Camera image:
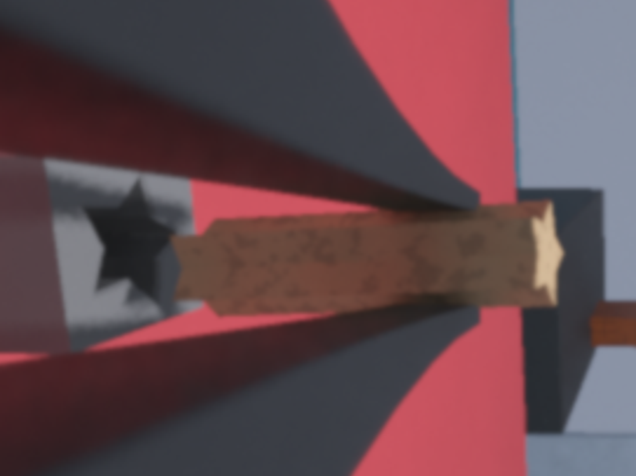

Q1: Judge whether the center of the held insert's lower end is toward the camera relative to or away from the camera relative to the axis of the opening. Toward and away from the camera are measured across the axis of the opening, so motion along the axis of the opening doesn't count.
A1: away

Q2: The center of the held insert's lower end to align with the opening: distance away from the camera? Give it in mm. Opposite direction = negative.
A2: -4

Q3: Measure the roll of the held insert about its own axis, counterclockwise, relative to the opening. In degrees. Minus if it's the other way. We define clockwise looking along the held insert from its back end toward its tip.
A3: -10

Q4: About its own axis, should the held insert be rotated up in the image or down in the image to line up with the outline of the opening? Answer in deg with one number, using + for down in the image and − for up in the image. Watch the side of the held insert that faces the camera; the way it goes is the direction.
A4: 10

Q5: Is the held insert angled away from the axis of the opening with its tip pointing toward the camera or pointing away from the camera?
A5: away

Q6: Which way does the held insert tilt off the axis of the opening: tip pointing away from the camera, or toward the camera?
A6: away

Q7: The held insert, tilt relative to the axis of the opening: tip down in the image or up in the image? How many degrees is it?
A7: down, 3 degrees

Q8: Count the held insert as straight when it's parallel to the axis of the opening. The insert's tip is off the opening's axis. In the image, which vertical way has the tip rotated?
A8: Down

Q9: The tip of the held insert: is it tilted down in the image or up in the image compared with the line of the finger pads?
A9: down

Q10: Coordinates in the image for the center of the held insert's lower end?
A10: (204, 268)

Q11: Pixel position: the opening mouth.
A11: (135, 242)

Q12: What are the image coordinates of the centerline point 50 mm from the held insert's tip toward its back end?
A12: (459, 256)

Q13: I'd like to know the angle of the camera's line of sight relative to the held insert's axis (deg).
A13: 51 degrees

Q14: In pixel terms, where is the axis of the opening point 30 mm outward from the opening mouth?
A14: (295, 243)

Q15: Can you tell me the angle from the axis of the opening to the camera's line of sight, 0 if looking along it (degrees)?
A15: 53 degrees

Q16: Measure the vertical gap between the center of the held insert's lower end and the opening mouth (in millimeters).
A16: 10 mm

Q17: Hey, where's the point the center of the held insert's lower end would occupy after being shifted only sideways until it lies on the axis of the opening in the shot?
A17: (190, 242)

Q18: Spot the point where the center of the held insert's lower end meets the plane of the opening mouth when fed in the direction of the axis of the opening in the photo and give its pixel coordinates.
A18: (150, 267)
